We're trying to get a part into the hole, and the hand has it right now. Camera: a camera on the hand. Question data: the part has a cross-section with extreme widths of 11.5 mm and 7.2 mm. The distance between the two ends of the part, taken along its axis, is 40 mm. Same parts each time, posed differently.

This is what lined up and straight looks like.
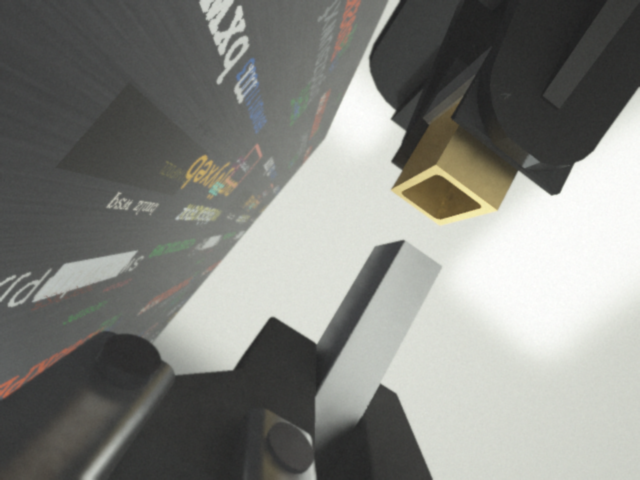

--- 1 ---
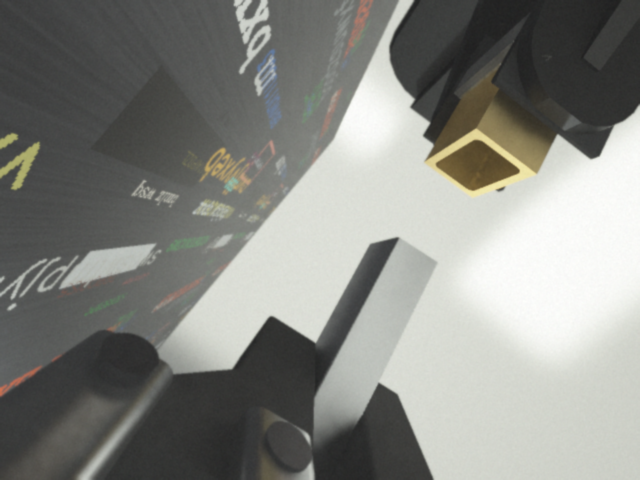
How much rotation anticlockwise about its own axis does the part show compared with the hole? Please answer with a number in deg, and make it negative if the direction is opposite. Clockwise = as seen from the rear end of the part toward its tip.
-1

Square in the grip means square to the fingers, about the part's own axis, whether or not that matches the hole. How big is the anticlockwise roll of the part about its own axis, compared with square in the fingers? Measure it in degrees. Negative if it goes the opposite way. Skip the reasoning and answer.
0

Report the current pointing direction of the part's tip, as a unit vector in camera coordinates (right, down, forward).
[0.49, -0.85, 0.20]

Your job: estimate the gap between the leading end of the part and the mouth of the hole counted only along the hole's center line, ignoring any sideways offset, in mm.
19 mm

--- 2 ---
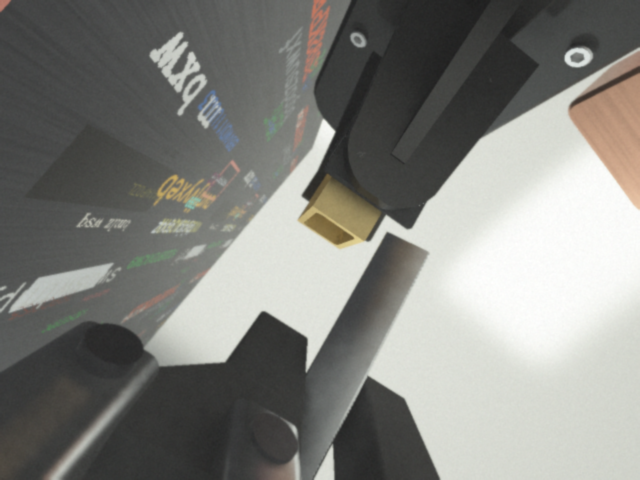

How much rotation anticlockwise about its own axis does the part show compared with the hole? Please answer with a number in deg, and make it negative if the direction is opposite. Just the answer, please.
23

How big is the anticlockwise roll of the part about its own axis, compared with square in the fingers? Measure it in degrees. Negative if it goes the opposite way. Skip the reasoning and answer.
23

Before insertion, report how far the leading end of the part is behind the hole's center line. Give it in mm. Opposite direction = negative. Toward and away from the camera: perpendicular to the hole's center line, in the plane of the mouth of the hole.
-13

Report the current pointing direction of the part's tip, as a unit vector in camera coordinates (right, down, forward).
[0.51, -0.80, 0.31]

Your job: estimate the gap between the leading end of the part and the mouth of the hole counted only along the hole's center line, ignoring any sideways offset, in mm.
1 mm

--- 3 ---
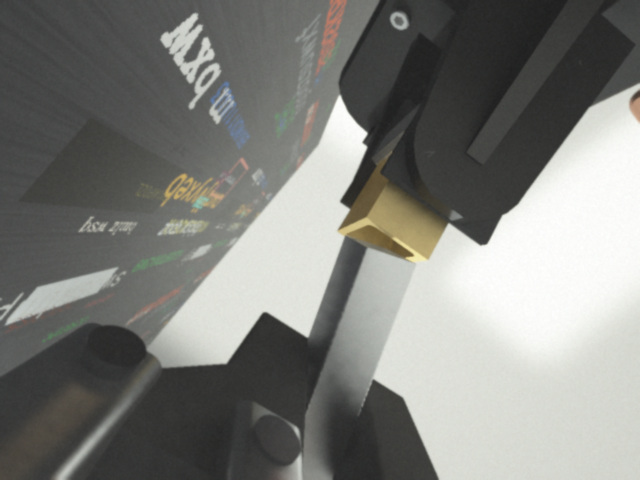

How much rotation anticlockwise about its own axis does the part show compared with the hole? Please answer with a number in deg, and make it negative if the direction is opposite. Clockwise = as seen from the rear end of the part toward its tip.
-2

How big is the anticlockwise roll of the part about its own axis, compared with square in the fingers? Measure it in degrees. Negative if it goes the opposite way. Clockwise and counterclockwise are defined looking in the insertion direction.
-4

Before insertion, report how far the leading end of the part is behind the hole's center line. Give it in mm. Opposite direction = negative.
-10

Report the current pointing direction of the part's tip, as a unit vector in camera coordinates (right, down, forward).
[0.33, -0.94, -0.08]

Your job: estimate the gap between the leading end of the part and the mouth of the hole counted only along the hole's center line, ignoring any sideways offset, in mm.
4 mm

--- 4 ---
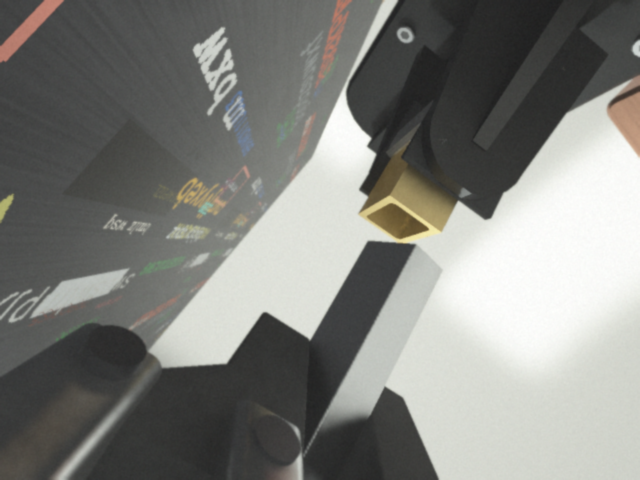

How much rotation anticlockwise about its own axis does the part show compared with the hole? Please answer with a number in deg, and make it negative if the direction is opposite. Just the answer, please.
-19

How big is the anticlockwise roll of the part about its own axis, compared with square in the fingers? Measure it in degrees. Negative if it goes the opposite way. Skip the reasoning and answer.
-19

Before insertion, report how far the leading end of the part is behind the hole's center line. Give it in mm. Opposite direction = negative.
-10

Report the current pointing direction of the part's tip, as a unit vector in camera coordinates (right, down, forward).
[0.51, -0.82, 0.26]

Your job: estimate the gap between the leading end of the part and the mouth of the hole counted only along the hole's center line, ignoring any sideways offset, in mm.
9 mm
